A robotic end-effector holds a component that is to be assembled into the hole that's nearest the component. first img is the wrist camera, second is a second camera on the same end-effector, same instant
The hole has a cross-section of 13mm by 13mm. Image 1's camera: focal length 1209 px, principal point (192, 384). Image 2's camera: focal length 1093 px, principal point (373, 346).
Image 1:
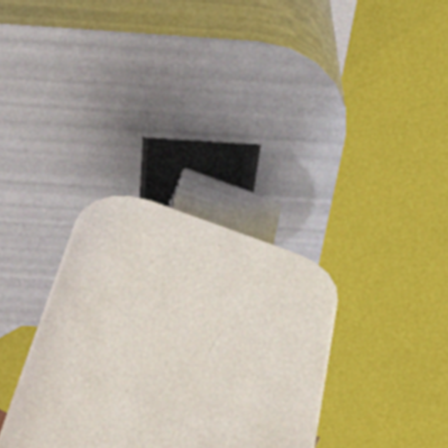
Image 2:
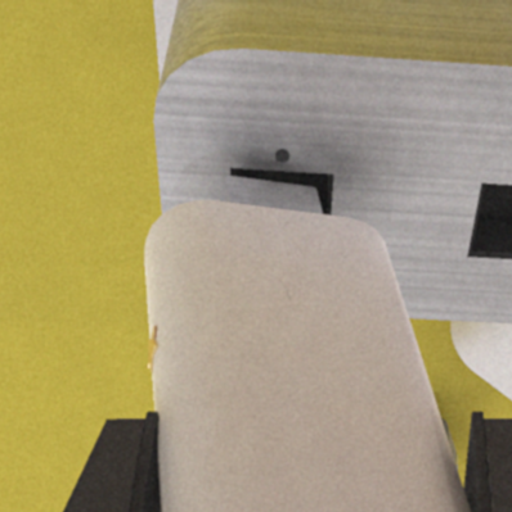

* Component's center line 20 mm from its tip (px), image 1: (187, 339)
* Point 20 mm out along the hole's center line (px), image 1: (197, 298)

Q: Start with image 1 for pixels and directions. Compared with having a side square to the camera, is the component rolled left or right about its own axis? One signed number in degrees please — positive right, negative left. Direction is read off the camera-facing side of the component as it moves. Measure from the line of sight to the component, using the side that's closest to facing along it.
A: 8
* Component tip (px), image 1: (217, 218)
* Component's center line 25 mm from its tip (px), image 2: (284, 337)
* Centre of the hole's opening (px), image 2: (281, 209)
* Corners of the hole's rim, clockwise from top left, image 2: (234, 171), (329, 177), (324, 245), (236, 240)
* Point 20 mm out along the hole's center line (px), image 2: (272, 310)

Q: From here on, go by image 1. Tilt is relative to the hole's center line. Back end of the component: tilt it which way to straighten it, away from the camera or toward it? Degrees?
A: Toward the camera, 4°

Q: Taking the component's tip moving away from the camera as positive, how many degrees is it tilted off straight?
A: -4°

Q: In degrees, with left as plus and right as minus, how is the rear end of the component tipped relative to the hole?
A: +11°

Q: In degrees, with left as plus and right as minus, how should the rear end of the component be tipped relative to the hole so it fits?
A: -11°

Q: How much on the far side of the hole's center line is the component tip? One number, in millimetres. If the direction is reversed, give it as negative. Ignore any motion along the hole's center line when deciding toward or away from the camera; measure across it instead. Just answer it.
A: 2

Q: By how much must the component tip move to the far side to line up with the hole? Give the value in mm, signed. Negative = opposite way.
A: -2
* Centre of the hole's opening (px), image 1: (197, 187)
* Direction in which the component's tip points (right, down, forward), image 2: [-0.19, -0.68, 0.70]
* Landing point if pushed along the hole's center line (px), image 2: (262, 199)
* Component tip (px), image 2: (260, 216)

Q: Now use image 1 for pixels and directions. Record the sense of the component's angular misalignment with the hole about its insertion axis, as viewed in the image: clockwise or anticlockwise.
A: clockwise
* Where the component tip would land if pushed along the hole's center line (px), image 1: (217, 199)

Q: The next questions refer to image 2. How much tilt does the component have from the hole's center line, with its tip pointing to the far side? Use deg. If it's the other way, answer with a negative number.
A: 6

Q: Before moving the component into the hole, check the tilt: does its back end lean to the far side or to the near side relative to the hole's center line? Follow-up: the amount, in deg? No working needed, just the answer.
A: 6° to the near side

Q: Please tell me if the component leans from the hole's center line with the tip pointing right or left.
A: Left

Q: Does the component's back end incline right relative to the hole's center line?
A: Yes
